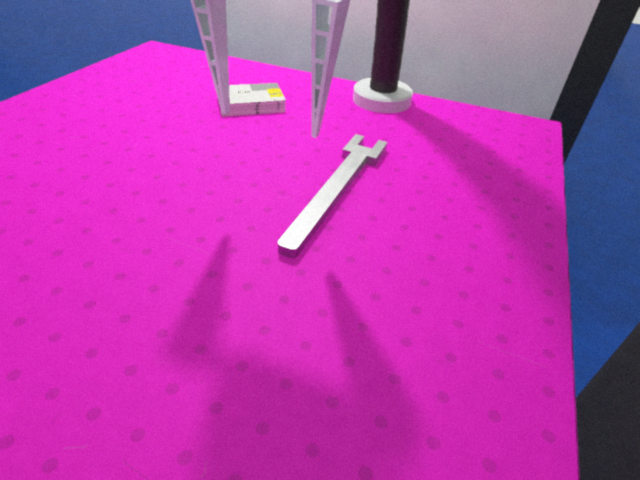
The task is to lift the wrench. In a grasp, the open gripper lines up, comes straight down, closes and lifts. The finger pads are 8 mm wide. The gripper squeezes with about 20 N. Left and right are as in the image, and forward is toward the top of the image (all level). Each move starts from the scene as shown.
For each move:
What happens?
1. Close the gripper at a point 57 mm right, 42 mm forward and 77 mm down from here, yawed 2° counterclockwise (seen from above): The fingers miss it, and close on air.
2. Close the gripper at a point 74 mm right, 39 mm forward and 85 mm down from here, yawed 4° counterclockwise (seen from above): It's held firmly, and lifts cleanly.
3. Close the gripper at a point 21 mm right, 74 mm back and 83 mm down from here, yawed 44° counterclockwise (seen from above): It slips out as the fingers close.
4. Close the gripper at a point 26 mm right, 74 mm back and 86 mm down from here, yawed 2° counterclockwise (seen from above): It swings in the fingers, since they grip too far from its center of mass.
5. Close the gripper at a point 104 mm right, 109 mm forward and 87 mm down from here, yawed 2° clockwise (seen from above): It swings in the fingers, since they grip too far from its center of mass.
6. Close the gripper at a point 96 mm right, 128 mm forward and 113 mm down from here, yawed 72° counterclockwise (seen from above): A finger hits the table on the way in.
